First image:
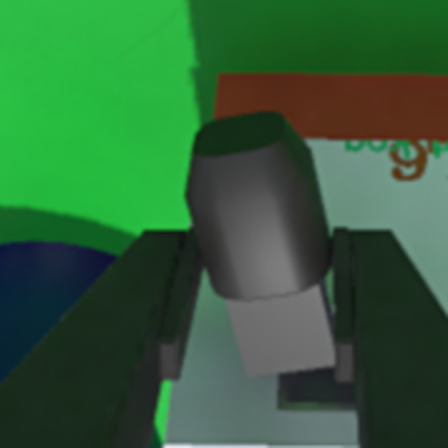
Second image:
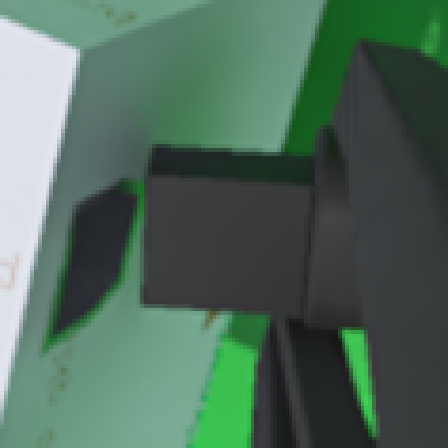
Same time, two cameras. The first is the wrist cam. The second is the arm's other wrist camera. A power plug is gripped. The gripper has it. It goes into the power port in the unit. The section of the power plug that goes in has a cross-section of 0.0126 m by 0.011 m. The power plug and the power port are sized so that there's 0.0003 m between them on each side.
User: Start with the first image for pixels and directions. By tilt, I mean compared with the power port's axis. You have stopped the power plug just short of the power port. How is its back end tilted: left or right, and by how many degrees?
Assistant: Left, 10°
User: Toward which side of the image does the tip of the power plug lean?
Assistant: Right
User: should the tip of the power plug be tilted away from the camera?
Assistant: yes
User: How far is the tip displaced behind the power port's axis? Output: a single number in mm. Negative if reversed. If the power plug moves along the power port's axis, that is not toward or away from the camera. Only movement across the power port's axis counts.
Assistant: 1.6
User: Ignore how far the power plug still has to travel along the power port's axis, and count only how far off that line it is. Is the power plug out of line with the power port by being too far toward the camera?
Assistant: No
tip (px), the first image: (294, 345)
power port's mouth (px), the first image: (332, 364)
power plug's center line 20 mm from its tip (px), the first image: (264, 230)
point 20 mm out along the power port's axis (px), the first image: (333, 300)
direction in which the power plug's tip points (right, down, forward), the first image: [0.19, 0.87, 0.46]
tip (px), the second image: (148, 214)
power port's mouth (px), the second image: (97, 257)
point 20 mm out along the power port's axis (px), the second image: (292, 353)
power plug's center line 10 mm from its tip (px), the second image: (261, 222)
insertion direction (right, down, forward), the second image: [-0.83, -0.41, 0.38]
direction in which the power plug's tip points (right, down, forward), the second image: [-0.99, -0.07, 0.10]
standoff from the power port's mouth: 3.2 mm
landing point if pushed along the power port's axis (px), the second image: (118, 200)
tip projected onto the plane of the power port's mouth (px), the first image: (294, 355)
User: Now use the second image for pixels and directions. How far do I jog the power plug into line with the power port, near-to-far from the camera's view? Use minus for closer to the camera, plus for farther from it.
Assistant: +1.5 mm
